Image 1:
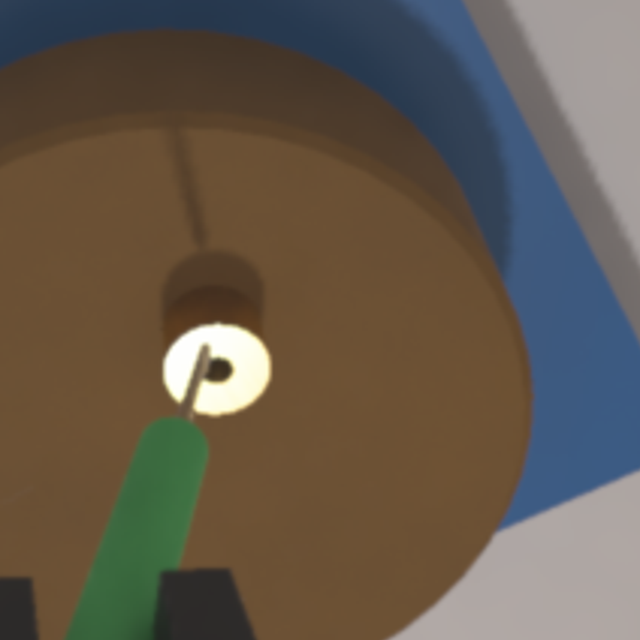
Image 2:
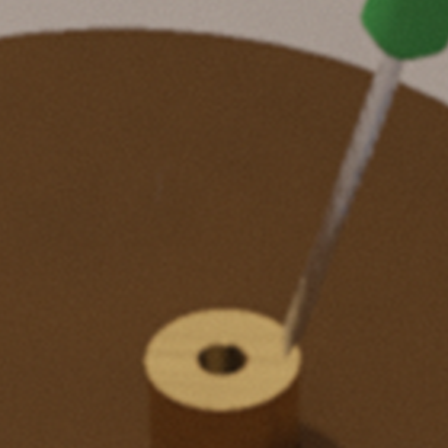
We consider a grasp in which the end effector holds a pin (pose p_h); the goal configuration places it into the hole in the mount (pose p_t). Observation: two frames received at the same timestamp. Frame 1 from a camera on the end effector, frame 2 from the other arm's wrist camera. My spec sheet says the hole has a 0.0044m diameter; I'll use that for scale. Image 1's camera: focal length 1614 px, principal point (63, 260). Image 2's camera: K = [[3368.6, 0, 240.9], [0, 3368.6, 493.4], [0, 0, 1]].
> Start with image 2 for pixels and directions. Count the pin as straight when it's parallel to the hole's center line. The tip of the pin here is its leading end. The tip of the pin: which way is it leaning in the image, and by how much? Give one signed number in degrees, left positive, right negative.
16.3°
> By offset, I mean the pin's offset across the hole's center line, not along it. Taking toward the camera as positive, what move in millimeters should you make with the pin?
-2.2 mm
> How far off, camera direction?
2.2 mm too close to the camera.
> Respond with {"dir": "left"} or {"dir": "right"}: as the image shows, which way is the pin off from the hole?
{"dir": "right"}
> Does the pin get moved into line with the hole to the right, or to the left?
left
